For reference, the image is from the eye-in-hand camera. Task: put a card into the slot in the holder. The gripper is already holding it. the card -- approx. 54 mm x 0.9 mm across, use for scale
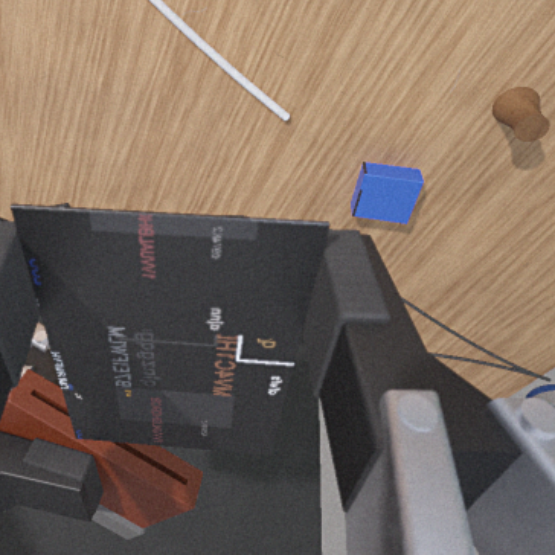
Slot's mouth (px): [110, 438]
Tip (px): [172, 445]
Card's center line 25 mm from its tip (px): [171, 399]

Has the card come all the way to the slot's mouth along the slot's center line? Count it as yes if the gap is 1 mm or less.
No
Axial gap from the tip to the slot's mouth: 17.5 mm
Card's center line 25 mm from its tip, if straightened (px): [219, 417]
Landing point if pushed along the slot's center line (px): [144, 461]

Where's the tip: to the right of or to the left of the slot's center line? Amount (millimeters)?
11.5 mm right

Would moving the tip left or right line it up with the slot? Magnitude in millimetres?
11.5 mm left

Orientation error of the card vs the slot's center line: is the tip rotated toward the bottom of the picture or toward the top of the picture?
Down

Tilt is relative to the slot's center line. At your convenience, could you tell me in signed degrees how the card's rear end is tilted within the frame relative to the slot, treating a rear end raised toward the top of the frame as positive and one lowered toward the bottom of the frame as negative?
+8°

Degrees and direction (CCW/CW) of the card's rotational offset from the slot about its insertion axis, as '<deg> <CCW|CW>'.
13 CCW

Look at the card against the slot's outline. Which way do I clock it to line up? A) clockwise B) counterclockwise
A

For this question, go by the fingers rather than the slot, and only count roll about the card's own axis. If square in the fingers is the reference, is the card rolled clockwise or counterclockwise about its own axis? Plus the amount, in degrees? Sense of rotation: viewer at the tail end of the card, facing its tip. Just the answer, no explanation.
3° clockwise

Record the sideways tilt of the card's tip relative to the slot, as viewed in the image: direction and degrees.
Right, 28°

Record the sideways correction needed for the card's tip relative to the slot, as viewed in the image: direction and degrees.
Left, 28°

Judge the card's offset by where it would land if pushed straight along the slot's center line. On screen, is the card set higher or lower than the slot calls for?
lower

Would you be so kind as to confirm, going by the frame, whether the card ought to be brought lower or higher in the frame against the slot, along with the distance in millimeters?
Higher, 4.9 mm
